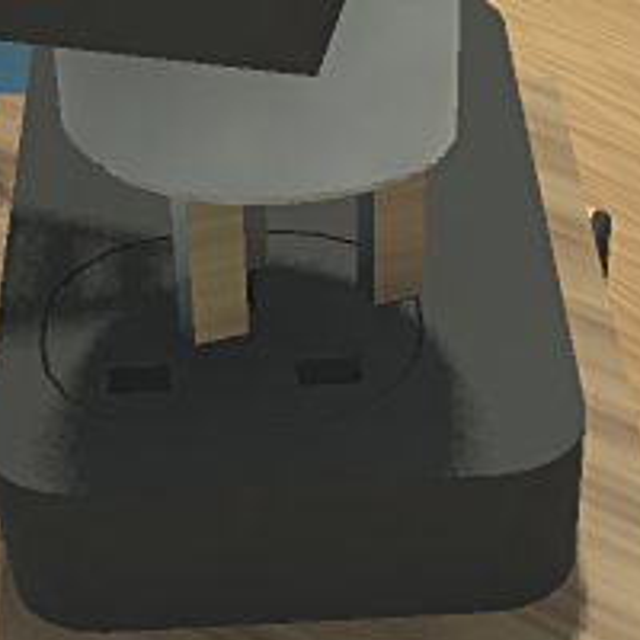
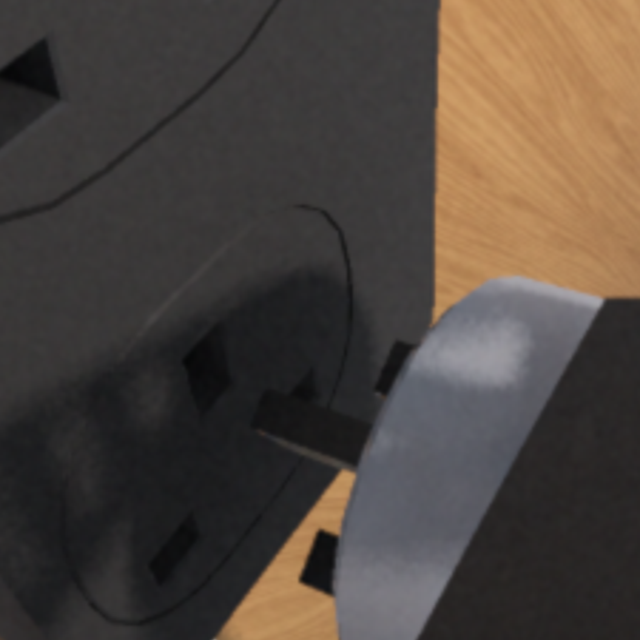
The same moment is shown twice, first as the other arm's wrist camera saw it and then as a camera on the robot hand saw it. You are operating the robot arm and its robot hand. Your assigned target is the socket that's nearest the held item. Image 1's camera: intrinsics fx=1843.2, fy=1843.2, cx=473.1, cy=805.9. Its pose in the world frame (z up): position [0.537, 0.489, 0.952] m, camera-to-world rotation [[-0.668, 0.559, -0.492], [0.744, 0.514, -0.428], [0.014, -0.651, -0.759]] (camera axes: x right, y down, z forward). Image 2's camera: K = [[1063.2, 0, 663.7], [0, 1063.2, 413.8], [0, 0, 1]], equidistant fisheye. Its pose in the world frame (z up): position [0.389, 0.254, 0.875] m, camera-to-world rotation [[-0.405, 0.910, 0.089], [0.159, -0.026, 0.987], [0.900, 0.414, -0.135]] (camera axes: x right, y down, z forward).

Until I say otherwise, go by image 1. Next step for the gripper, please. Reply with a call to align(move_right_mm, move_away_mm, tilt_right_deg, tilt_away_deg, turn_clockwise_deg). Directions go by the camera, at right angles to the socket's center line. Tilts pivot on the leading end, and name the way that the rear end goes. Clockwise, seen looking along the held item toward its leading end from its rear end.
align(-4.3, 3.3, -3, -10, 26)
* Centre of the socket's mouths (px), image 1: (233, 324)
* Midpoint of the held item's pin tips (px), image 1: (266, 284)
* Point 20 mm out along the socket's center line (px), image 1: (217, 171)
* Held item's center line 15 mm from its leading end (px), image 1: (261, 154)
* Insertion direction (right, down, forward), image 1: [-0.01, 0.65, 0.76]
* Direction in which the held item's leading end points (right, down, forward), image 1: [-0.03, 0.77, 0.63]
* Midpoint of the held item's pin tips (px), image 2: (311, 439)
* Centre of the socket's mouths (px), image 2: (224, 420)
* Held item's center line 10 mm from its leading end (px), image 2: (392, 469)
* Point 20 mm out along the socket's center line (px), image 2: (390, 510)
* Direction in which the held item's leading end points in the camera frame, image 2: [-0.93, -0.28, 0.25]
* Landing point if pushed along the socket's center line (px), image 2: (254, 409)
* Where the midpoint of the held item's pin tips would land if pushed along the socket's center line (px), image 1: (270, 338)
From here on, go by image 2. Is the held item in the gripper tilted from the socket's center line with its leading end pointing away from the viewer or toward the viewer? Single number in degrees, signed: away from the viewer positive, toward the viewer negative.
8
